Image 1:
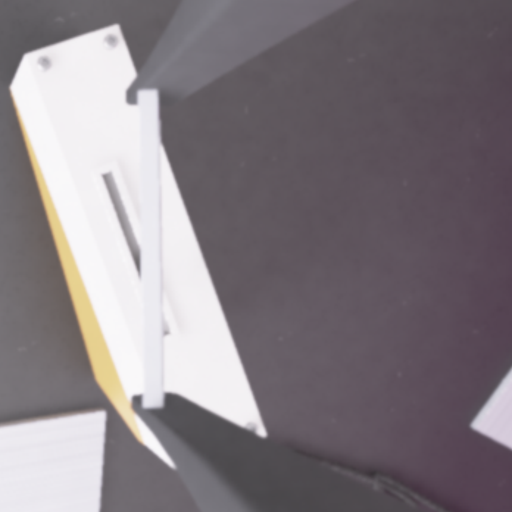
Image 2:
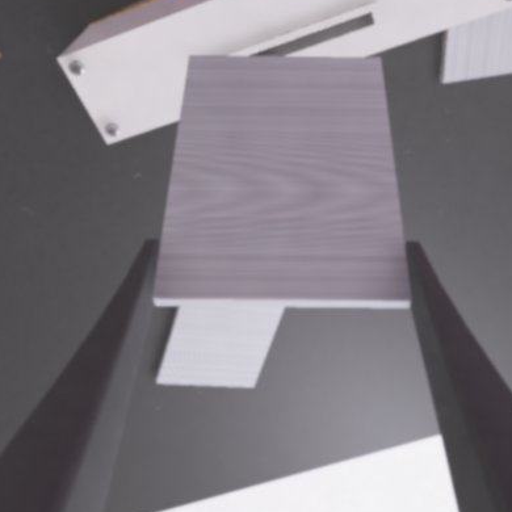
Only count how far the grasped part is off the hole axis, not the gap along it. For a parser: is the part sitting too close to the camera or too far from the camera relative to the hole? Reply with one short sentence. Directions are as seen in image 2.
It is too close to the camera.

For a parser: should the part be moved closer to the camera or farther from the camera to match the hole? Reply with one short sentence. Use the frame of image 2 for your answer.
It should be moved farther from the camera.

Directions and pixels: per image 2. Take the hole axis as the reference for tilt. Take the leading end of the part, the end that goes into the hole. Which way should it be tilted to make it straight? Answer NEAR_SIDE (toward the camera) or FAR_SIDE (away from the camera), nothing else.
FAR_SIDE

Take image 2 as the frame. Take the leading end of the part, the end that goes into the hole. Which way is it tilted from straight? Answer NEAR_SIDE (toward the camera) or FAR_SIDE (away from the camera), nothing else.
NEAR_SIDE

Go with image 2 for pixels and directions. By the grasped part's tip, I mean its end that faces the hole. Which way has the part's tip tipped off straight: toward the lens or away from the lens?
Toward the lens, by 20°.

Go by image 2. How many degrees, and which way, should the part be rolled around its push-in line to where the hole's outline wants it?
20° counterclockwise.
